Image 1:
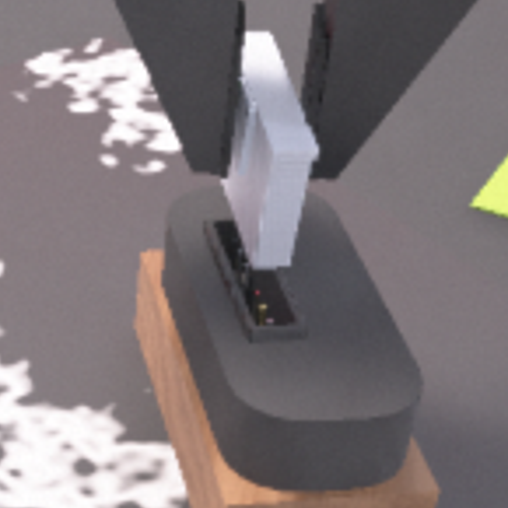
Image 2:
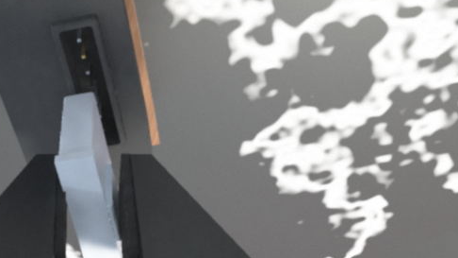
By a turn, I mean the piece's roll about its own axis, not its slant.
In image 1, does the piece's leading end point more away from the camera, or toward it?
away

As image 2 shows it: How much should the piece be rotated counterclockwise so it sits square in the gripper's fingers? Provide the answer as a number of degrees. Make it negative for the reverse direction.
-12.9
